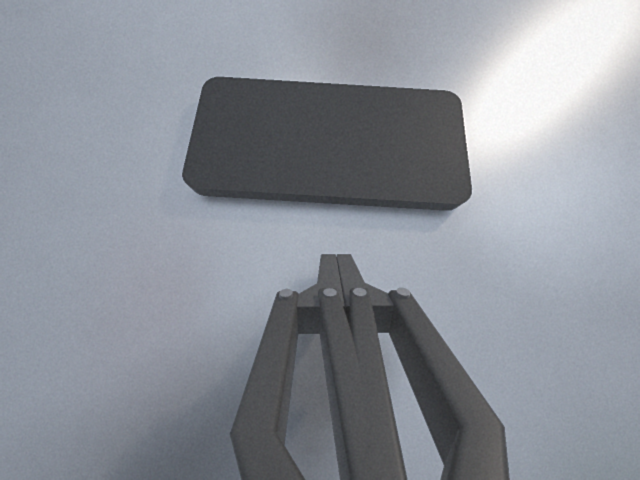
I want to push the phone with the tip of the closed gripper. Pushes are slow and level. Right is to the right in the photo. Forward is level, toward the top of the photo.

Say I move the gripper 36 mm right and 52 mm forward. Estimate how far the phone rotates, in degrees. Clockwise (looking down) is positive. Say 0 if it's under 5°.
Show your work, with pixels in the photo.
The push goes from (335, 265) to (399, 171).
In the photo, it goes mostly up.
The center of mass is at (329, 141).
The push's line passes right of the center of mass.
Pushing up, right of the center of mass, turns it counterclockwise.
Answer: -18

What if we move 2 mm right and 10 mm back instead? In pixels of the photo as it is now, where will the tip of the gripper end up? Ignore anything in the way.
(339, 286)

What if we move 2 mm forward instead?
(335, 261)

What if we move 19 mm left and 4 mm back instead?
(297, 272)
